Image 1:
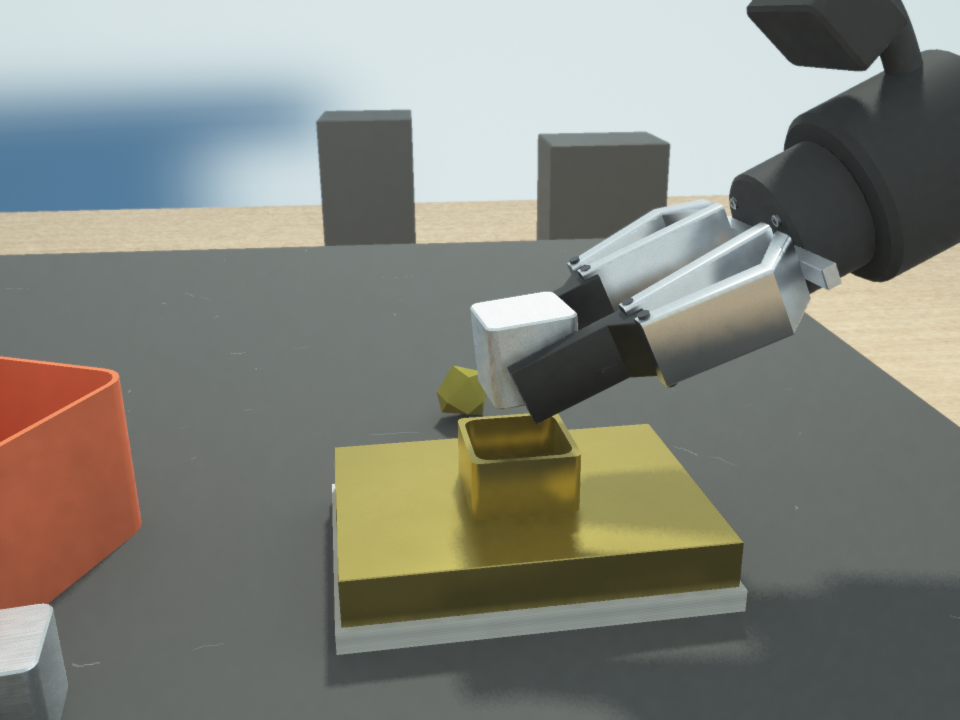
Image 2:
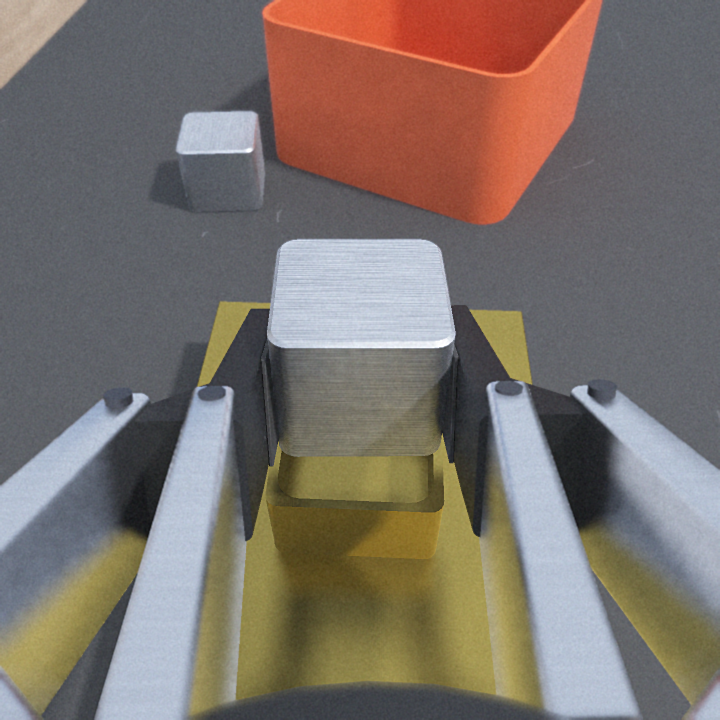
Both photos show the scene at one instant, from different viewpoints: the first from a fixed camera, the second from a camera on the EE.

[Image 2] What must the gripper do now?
Tilt the held block's top 5 degrees nearer to the camera, pivoting on its bottom. Twist it 4 degrees clockwise, as seen from its top. Move the held block 4.8 mm further from the camera. Then guide it straight in.
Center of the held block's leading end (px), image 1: [528, 386]
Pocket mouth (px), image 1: [517, 436]
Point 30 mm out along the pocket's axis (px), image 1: [517, 366]
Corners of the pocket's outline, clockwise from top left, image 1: [463, 420], [552, 413], [575, 453], [477, 461]
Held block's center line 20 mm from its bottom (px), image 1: [524, 339]
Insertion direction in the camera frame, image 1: [0.01, 0.94, 0.34]
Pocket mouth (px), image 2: [358, 435]
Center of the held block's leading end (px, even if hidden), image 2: [359, 399]
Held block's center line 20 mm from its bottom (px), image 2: [359, 333]
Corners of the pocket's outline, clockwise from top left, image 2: [292, 376], [431, 381], [434, 504], [274, 497]
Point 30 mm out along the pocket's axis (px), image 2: [357, 357]
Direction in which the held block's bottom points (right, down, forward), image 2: [-0.01, 0.73, 0.68]
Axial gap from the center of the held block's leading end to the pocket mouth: 21.0 mm
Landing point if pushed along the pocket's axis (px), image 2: [359, 450]
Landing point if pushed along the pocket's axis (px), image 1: [528, 434]
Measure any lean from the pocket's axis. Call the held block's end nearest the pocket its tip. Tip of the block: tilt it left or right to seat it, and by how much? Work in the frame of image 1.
Left by 5°
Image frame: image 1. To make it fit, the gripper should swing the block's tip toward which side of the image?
Left
